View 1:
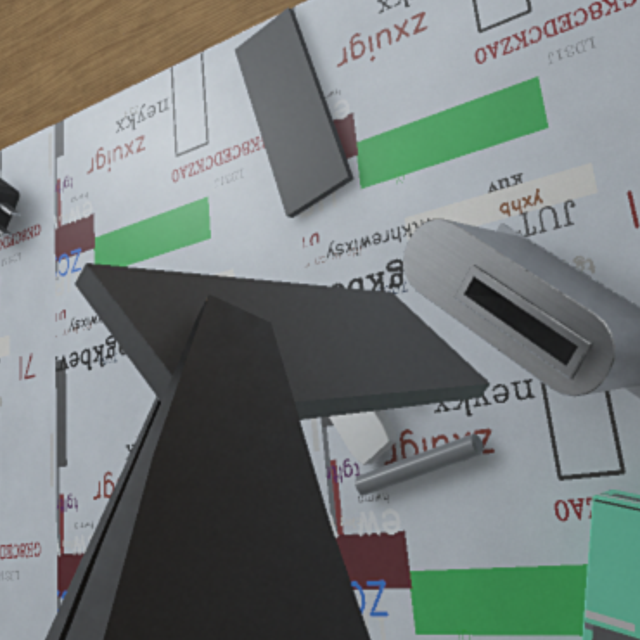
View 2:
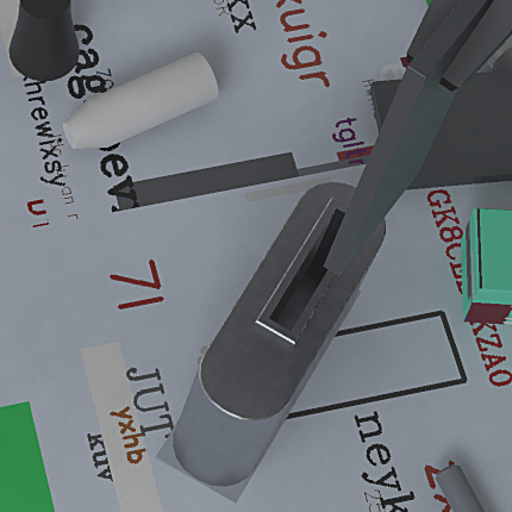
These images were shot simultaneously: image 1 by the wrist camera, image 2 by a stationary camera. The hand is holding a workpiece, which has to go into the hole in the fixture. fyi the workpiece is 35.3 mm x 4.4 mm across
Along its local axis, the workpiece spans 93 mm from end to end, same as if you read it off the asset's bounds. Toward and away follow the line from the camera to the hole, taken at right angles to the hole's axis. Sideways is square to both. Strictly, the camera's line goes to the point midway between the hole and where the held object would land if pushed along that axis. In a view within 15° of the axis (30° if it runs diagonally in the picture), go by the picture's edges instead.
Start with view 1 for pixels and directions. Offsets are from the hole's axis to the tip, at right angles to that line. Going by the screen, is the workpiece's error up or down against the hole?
The error is down on the screen.
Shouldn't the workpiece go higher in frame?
Yes
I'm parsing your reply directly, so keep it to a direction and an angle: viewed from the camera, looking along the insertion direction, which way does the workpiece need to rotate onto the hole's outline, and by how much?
counterclockwise 6°
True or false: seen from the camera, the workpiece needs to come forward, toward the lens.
True
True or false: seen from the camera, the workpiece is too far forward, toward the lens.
False
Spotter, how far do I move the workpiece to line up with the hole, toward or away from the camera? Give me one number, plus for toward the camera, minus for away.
+4.4 mm
